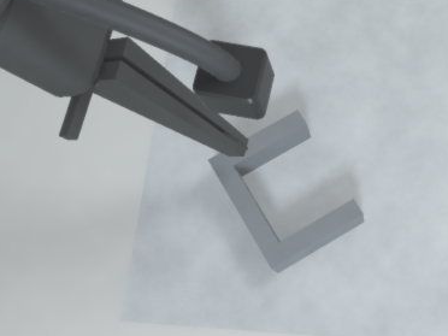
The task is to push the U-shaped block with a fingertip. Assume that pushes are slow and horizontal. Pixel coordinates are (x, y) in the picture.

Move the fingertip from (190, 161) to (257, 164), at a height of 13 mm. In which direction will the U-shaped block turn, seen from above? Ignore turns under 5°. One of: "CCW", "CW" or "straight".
CW
